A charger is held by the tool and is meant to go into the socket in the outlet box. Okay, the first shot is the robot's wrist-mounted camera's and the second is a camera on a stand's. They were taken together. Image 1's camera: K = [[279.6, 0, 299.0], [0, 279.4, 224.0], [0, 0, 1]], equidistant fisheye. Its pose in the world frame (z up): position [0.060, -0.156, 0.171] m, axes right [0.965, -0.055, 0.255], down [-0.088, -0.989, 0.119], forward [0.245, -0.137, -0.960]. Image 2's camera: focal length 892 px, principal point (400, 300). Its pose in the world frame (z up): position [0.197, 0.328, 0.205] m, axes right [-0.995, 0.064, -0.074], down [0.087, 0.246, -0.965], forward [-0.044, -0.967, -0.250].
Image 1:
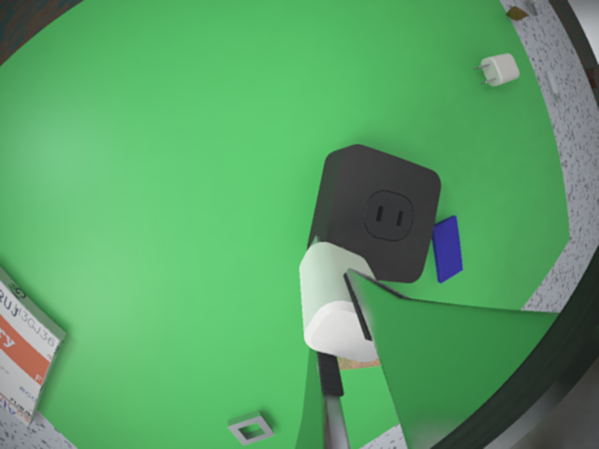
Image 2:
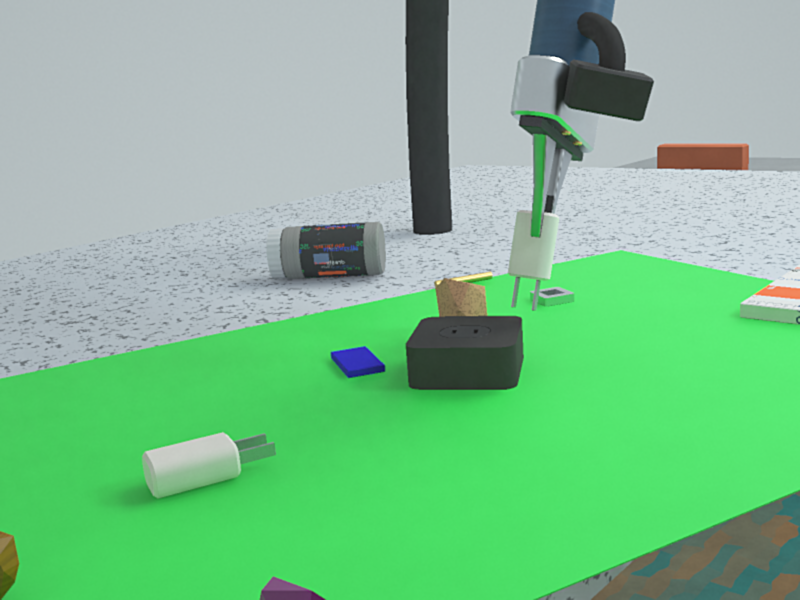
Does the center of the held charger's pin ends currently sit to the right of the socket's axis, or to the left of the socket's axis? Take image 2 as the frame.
right
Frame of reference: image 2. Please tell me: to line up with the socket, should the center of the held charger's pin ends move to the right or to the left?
left
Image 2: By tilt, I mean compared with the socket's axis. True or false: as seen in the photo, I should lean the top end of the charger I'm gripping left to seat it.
True
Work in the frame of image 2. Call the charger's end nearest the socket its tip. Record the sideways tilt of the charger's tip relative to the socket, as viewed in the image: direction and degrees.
Left, 11°
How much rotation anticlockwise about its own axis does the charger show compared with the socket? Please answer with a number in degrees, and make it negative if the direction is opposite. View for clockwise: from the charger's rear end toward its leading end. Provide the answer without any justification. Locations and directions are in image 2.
-11
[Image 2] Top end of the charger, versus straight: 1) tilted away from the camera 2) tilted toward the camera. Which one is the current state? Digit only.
1
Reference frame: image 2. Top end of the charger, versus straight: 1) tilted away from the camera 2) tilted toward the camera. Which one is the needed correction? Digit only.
2
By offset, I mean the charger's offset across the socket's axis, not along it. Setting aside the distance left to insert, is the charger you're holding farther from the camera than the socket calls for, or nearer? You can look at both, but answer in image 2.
Farther
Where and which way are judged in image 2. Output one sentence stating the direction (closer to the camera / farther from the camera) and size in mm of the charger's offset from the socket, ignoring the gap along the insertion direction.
The charger is 15.7 mm farther from the camera.
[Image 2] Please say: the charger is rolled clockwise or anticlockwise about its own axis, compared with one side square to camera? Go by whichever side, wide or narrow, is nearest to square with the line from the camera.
clockwise
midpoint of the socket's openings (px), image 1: (390, 216)
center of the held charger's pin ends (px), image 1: (327, 247)
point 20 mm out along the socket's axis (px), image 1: (414, 220)
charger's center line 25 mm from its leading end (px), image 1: (336, 275)
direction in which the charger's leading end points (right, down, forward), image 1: [-0.03, -0.32, 0.95]
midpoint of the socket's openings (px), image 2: (464, 331)
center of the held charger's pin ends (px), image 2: (523, 309)
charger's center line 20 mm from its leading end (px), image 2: (528, 276)
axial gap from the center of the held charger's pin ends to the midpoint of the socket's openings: 7.7 mm
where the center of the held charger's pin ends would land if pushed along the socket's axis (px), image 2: (524, 321)
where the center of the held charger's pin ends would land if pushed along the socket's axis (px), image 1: (321, 244)
